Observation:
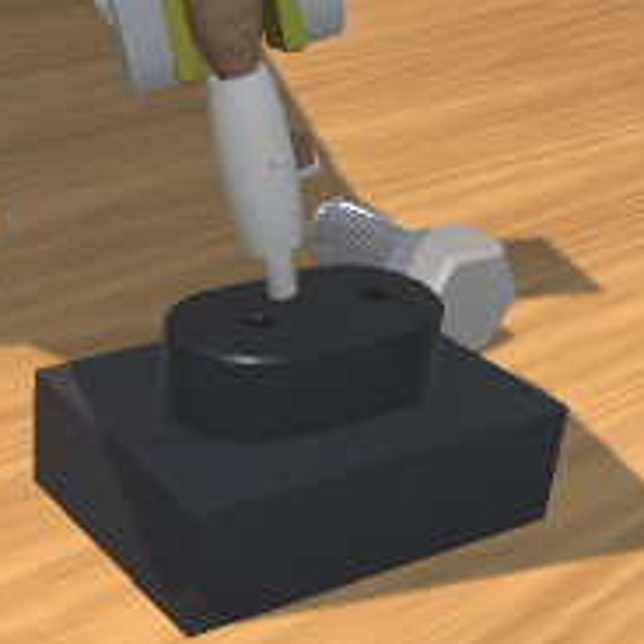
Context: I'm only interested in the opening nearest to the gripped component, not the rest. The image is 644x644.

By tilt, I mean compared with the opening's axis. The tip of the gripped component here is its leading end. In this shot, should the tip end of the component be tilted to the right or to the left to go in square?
It should be tilted to the left.
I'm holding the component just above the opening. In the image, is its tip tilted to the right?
Yes
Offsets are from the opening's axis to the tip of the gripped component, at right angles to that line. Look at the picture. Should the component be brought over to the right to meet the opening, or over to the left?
left
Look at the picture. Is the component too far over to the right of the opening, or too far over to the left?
right
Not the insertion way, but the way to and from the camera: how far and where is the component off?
2.2 mm too far from the camera
